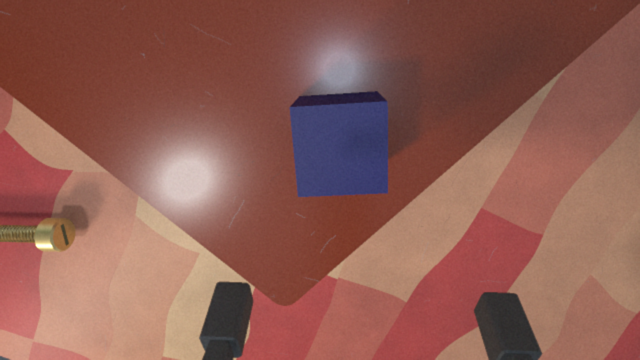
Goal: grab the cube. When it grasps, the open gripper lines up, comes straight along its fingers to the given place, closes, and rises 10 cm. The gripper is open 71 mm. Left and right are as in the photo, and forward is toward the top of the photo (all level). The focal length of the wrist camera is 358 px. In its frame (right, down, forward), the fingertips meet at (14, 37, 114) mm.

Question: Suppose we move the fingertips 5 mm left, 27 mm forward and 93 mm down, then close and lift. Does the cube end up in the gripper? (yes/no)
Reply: yes
